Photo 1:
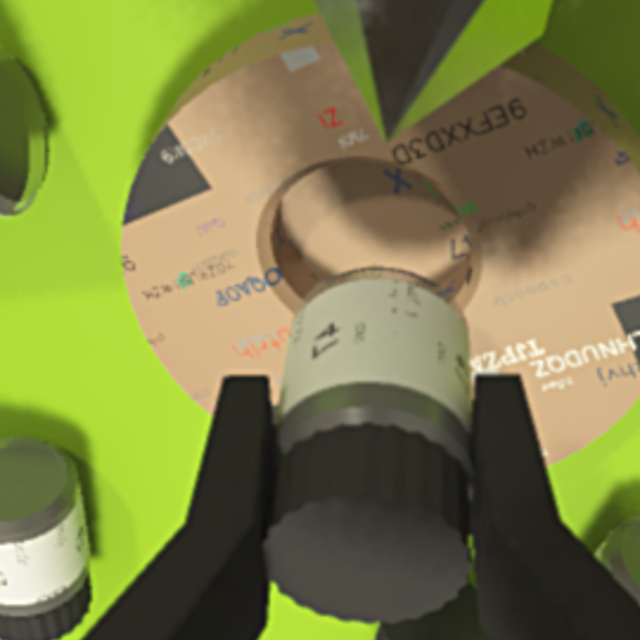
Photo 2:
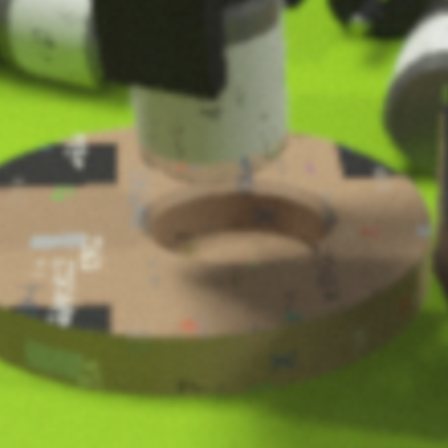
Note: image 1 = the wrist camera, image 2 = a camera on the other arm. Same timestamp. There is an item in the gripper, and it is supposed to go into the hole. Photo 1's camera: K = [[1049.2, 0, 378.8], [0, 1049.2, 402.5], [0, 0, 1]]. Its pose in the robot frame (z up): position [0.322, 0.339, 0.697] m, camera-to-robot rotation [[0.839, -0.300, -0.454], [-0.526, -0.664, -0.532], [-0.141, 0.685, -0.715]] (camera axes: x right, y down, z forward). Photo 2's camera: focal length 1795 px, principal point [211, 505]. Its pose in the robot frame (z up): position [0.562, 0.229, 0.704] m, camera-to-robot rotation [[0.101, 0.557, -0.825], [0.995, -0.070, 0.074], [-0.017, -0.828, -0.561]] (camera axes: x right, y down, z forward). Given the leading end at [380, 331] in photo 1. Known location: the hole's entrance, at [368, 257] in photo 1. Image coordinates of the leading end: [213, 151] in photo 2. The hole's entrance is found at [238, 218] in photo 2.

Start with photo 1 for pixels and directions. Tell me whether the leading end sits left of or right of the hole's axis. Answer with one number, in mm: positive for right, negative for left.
5
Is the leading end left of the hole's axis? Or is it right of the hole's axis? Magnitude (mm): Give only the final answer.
5 mm right
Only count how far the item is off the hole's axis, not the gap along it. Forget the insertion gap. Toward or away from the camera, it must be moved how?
Toward the camera
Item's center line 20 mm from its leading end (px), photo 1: [374, 421]
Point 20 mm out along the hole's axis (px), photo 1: [348, 335]
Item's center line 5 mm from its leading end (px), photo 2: [211, 127]
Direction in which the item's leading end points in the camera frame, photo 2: [0.06, 0.77, 0.63]
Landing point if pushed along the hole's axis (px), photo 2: [214, 224]
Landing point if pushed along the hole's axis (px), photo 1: [393, 274]
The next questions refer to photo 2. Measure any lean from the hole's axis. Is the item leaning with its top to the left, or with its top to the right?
Top to the left
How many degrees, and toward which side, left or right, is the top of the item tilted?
3 degrees, left
